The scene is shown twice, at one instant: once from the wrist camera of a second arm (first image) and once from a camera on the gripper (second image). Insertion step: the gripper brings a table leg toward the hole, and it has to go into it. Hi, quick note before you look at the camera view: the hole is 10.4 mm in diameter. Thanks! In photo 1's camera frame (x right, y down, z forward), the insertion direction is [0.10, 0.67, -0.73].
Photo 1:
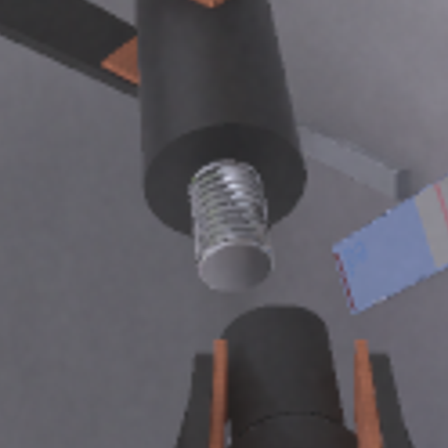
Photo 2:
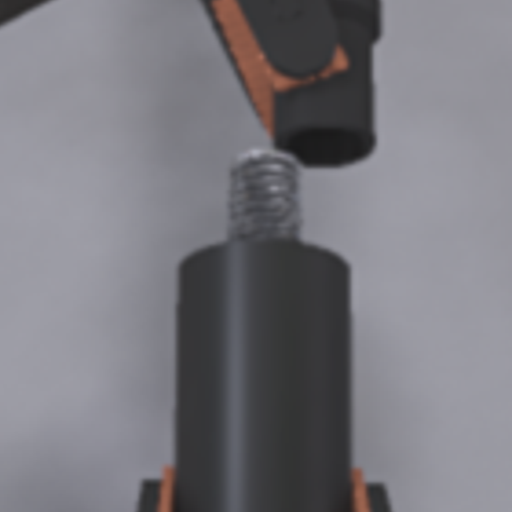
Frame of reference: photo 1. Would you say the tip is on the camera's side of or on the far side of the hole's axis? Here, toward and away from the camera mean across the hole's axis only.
Camera's side
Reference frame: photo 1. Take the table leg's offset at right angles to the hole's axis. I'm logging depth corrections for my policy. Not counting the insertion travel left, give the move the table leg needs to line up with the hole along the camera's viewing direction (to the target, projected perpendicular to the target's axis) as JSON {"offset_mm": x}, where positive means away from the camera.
{"offset_mm": 8.6}
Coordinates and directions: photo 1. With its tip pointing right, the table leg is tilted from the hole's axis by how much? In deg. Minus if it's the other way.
0
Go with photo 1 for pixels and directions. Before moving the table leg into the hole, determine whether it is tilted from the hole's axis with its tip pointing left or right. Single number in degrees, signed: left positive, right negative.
0
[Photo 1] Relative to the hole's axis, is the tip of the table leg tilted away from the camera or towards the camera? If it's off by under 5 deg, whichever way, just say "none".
none
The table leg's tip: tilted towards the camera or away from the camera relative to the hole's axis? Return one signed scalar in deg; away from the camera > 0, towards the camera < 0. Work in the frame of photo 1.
0
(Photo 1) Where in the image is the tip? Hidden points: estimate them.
[236, 268]
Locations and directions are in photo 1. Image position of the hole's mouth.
[274, 339]
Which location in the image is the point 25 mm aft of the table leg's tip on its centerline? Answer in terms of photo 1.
[219, 134]
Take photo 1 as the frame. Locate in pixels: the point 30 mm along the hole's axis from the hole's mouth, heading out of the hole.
[250, 176]
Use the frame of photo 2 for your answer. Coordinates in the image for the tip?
[264, 166]
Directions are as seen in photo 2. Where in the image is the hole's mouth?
[324, 146]
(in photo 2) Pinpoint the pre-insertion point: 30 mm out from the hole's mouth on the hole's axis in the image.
[328, 356]
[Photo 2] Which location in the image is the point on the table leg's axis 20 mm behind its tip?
[263, 308]
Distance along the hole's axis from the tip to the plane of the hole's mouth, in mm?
5.3 mm
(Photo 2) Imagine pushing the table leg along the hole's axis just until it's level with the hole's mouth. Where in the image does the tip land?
[264, 130]
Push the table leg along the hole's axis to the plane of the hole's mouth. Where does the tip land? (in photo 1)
[240, 300]
